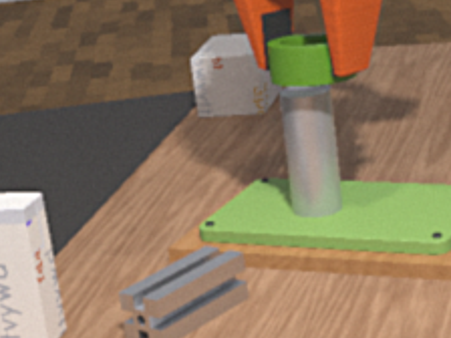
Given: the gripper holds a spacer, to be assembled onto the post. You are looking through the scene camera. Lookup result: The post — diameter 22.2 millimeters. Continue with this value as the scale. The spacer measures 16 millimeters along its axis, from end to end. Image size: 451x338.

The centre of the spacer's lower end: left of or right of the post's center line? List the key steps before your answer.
Bottom at (314, 78), post at (305, 90)
Gap along the axis ≈ 6.2 mm
Pushed straight on, it lands at (315, 92)
Its miss has a component of 10.1 px right
Scale that way ≈ 2.35 px/mm
Offset = 10.1 / 2.35 = 4.3 mm
Final answer: Right
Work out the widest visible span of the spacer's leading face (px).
87
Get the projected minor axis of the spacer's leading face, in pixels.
16
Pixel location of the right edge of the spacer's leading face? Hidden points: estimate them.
(357, 74)
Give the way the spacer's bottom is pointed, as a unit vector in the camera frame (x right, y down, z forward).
[0.09, 0.94, 0.33]
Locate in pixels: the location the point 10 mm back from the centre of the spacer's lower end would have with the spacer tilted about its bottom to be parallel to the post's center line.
(311, 55)
